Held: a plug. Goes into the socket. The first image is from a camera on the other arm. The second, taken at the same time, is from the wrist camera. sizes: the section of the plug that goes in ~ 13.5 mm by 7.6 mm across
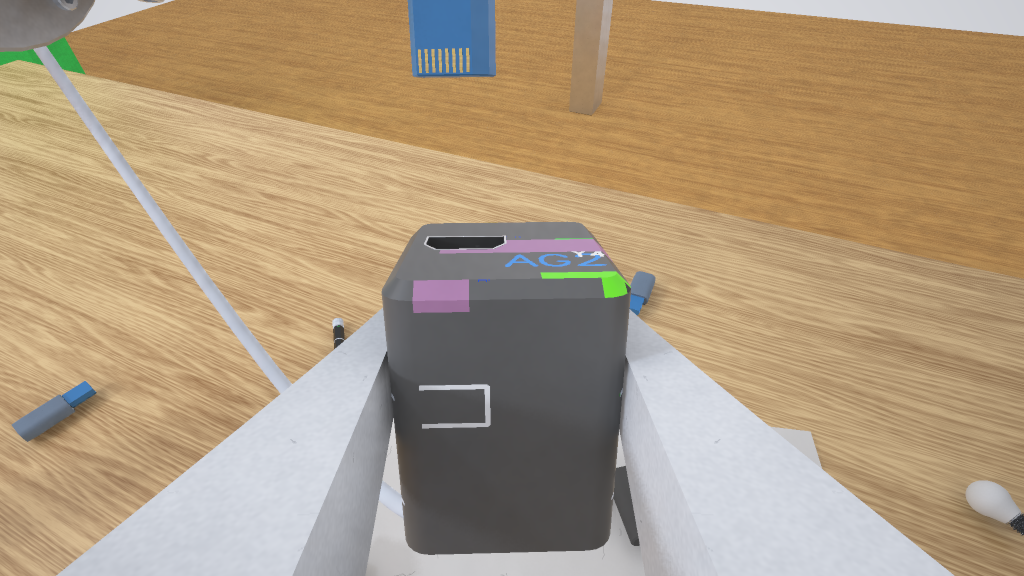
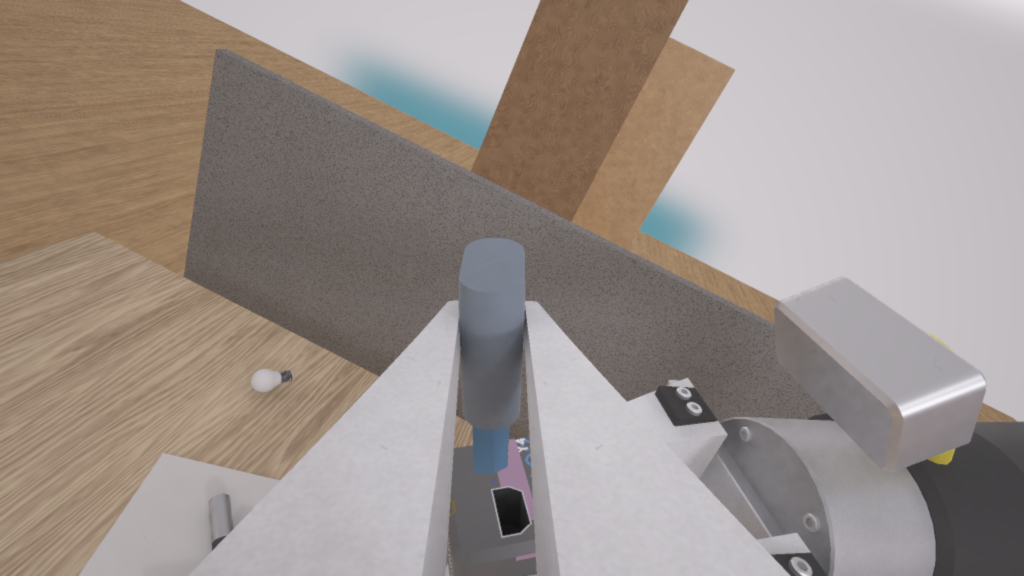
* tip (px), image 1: (451, 76)
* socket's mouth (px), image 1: (465, 242)
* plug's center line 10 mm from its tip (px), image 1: (449, 9)
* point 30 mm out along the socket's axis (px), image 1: (459, 57)
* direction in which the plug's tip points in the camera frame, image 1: [0.01, 0.94, 0.35]
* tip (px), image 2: (492, 450)
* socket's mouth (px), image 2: (511, 509)
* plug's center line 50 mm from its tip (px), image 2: (493, 266)
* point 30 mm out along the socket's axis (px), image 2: (514, 433)
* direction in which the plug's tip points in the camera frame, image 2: [-0.02, 0.84, 0.55]
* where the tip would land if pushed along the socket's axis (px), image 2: (491, 519)
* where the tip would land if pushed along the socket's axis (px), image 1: (458, 234)
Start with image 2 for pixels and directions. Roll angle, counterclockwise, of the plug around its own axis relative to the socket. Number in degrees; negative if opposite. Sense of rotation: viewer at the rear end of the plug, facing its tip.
-14.2
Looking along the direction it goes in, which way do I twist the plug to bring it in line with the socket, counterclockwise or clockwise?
Twist it 14.2° counterclockwise.
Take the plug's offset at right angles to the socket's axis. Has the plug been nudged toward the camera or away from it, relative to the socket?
Toward it
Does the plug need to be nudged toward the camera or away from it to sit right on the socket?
Away from it
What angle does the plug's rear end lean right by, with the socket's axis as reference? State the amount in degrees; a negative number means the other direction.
0.0
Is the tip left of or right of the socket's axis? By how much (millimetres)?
left, 5.2 mm
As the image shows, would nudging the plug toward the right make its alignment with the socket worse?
No
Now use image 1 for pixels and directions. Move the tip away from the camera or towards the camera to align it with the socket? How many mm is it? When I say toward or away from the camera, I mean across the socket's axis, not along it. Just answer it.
towards, 5.8 mm
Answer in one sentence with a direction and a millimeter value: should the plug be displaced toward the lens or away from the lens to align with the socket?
It should be displaced 5.8 mm toward the lens.
